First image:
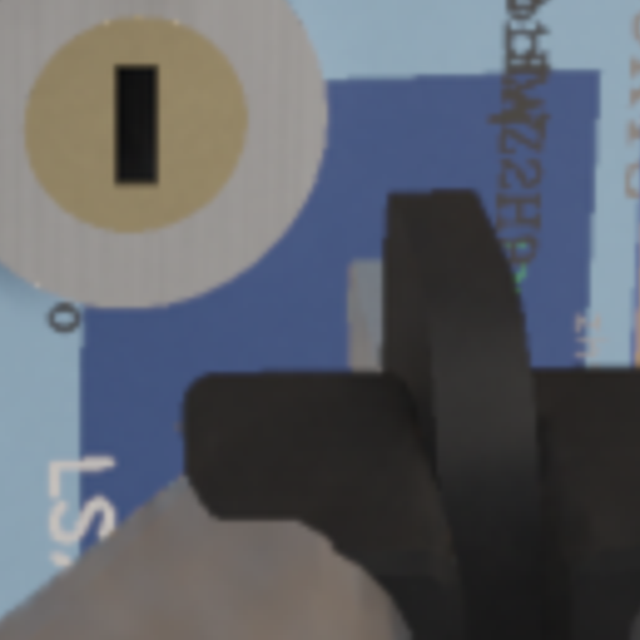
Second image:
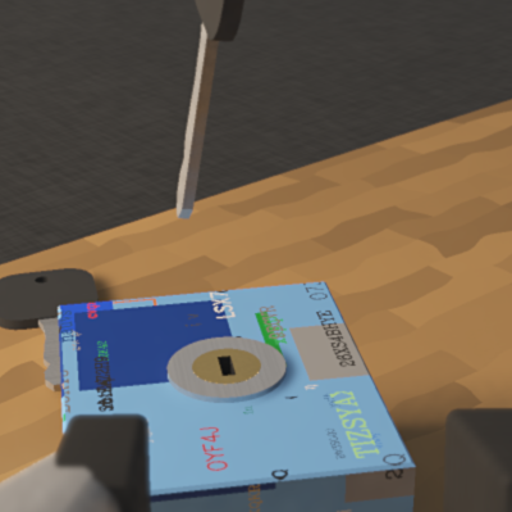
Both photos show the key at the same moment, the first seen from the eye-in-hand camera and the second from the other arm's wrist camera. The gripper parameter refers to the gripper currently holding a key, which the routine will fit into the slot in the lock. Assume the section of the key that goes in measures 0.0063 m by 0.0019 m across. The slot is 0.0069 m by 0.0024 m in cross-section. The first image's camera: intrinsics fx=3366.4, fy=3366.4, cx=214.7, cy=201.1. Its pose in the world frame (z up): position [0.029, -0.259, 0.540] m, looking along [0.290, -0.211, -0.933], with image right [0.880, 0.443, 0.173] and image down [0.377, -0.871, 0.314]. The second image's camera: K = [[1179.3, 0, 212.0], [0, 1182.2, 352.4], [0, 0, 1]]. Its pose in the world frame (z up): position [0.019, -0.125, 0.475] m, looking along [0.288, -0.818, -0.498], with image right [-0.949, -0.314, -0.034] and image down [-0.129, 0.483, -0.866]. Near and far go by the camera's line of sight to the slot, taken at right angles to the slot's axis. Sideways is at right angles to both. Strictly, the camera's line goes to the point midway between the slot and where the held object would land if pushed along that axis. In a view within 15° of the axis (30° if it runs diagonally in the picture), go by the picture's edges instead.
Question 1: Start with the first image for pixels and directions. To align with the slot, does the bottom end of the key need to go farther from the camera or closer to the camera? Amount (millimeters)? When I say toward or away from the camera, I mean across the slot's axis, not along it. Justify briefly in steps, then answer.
The first image: tip at (368, 311), slot at (136, 125)
The second image: tip at (182, 215), slot at (226, 365)
Let g be the gap along the axis, d the offset away from the first image's camera, and s the offset to the right in the first image
s ≈ 5.5 mm
In the first image it looks 12.7 mm out along the axis: 0.33 g + 0.94 d - 0.04 s = 12.7
In the second image it looks 25.1 mm out along the axis: 0.86 g + 0.41 d - 0.3 s = 25.1
Solving: g = 29.5 mm, d = 3.4 mm
Final answer: 3.4 mm closer

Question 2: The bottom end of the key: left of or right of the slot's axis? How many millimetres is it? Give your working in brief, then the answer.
Tip at (368, 311), slot at (136, 125)
Gap along the axis ≈ 29.4 mm
Pushed straight in, it lands at (252, 126)
Its miss has a component of 100.7 px right
Scale that way ≈ 18.34 px/mm
Offset = 100.7 / 18.34 = 5.5 mm
Final answer: 5.5 mm right

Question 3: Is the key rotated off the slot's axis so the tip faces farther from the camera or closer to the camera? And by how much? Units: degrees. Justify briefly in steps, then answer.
If it were straight, the key would be seen about 24° from end-on
It's seen about 14° from end-on
Its rear end leans 24 - 14 = 10° closer to the camera, so its tip points farther from the camera
Final answer: 10° farther

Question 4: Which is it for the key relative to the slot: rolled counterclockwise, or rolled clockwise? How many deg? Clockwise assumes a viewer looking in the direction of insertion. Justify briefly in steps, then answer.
Across its tip, its midline runs from (348, 312) to (388, 311)
Matched to the slot, that would run from (348, 311) to (388, 311)
So it's rolled about 1° counterclockwise
Final answer: 1° counterclockwise

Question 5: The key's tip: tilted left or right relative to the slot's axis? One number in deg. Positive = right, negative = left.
+5
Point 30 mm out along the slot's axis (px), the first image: (234, 316)
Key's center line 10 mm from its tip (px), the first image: (381, 365)
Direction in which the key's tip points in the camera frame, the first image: [-0.01, -0.20, 0.98]
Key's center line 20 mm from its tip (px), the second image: (199, 103)
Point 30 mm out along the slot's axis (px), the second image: (221, 209)
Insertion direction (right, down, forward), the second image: [0.03, 0.87, 0.50]
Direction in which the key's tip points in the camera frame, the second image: [-0.14, 0.80, 0.58]
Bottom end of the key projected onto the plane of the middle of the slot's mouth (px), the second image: (190, 368)
